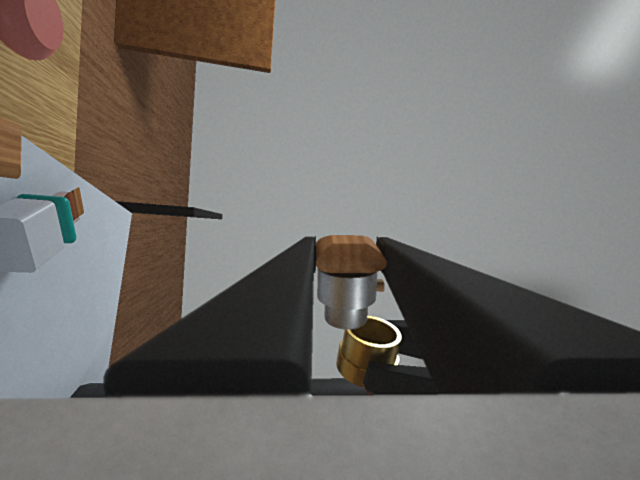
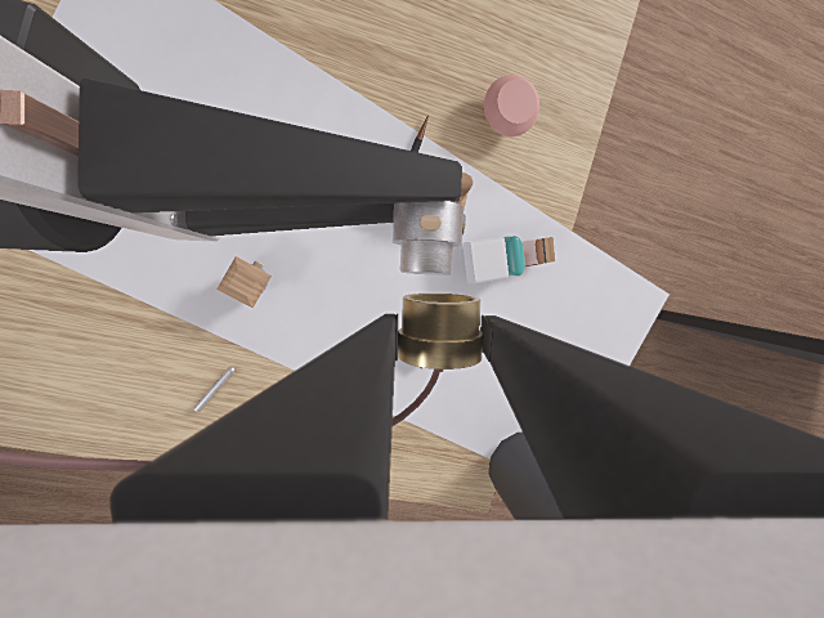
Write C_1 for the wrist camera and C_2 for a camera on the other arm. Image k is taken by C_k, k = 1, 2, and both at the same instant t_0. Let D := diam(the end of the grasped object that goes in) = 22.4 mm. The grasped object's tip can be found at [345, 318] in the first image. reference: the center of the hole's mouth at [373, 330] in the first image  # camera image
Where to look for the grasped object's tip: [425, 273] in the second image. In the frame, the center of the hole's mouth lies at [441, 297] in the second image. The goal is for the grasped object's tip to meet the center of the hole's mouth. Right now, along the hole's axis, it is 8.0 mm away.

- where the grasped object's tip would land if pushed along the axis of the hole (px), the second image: [425, 292]
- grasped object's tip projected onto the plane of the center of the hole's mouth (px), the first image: [343, 332]
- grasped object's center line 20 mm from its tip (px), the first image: [346, 282]
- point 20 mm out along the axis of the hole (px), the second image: [443, 246]
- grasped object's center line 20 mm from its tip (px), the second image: [427, 226]

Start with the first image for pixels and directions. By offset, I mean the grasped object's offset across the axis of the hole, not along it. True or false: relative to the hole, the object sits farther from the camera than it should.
False

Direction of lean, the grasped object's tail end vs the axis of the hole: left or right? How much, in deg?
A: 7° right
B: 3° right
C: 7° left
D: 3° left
C

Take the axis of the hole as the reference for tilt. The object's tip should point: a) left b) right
a
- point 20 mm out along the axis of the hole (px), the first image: [379, 296]

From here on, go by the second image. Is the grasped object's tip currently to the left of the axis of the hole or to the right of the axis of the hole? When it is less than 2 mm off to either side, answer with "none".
left

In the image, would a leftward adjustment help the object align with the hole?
No
